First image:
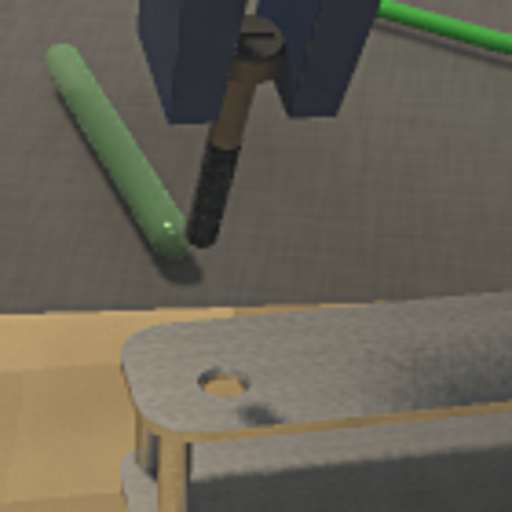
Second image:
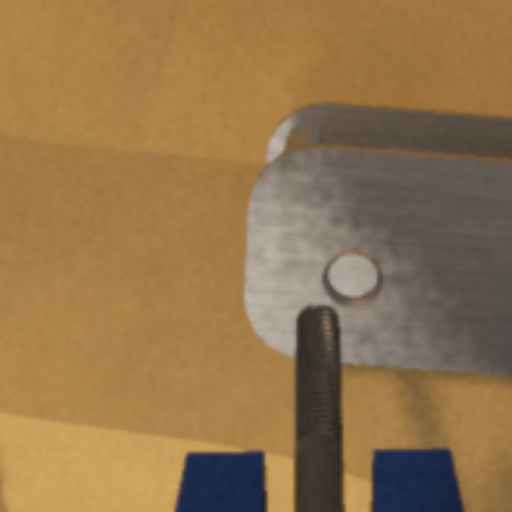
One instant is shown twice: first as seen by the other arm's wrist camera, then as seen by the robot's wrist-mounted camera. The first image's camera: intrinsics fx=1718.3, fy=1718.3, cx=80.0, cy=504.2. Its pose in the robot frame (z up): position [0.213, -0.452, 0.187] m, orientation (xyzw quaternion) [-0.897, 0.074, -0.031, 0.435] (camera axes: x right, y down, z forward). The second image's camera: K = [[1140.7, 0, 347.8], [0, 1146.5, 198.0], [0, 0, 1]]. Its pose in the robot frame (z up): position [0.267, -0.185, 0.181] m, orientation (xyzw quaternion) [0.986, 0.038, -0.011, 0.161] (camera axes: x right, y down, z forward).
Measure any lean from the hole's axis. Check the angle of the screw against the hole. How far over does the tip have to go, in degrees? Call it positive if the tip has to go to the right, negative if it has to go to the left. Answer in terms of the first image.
+9°
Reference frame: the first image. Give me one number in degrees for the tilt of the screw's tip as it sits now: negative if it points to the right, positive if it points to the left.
+9°
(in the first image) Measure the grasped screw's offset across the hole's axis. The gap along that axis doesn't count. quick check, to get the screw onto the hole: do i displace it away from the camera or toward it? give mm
toward the camera, 3.4 mm
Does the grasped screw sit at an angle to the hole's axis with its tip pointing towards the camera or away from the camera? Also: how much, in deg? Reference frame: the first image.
Away, 16°
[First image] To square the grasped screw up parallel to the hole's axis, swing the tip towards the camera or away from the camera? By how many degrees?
Towards, 16°
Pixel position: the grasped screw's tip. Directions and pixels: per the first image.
(200, 237)
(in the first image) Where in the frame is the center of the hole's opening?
(224, 381)
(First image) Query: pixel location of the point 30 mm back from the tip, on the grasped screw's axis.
(240, 75)
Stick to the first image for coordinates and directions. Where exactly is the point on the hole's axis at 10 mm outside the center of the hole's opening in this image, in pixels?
(227, 325)
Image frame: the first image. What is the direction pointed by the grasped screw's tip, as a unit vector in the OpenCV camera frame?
[-0.12, 0.58, 0.81]
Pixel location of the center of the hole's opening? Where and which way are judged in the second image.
(352, 279)
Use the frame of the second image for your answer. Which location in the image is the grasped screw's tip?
(317, 319)
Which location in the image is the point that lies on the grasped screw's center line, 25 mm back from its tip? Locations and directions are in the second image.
(319, 496)
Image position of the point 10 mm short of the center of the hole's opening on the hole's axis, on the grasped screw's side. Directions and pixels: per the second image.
(350, 310)
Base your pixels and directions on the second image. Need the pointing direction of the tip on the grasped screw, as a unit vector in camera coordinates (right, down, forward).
[-0.03, -0.58, 0.81]
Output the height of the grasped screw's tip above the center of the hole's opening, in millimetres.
22.7 mm
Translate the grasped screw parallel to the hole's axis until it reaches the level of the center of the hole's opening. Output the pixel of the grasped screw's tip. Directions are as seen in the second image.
(327, 246)
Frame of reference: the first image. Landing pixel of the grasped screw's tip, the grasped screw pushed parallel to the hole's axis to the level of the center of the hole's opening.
(195, 368)
